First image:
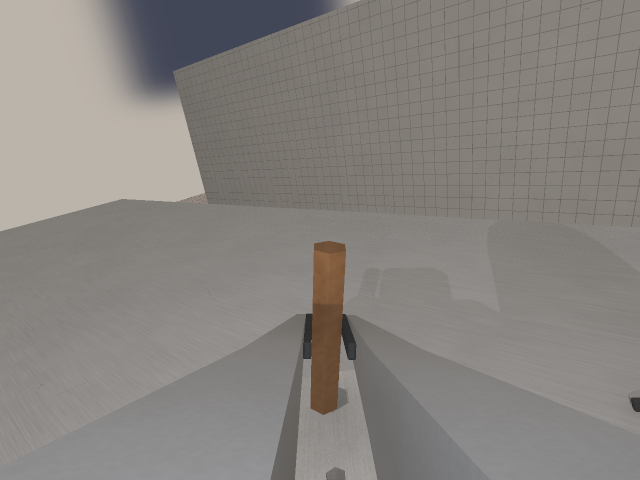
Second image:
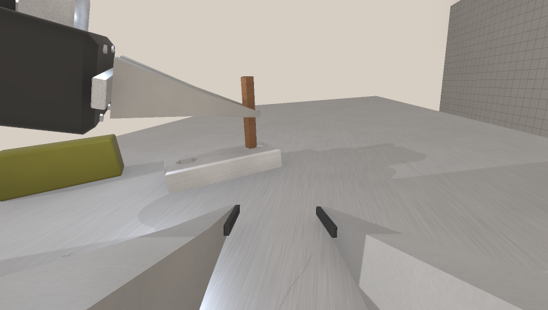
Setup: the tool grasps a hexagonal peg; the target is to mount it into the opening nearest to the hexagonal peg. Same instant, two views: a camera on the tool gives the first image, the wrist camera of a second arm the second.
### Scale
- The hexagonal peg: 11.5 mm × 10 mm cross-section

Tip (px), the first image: (323, 402)
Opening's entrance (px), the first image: (331, 396)
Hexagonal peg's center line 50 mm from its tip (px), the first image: (328, 284)
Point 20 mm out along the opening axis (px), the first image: (324, 355)
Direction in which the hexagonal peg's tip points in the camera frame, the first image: [-0.03, 0.94, 0.34]
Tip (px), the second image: (251, 146)
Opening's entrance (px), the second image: (255, 147)
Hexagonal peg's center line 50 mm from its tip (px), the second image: (248, 93)
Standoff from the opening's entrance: 1.0 mm
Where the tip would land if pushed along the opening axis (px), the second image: (251, 147)
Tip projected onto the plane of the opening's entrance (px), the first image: (323, 404)

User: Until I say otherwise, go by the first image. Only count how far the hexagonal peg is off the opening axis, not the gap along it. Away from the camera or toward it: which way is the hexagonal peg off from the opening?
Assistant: toward

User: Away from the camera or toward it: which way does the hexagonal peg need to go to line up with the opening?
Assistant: away

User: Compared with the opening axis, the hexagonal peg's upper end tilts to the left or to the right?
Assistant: Right

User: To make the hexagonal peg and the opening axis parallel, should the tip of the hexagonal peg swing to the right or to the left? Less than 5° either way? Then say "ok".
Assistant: Right

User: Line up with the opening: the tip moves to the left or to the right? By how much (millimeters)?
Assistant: Right, 3.5 mm

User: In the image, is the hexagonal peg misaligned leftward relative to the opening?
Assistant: Yes

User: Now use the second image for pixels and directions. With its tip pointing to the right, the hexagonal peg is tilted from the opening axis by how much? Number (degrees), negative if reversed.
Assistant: -3

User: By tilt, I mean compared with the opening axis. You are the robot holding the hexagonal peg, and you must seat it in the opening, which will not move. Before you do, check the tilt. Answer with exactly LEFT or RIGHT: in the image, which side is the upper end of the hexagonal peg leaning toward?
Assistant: RIGHT
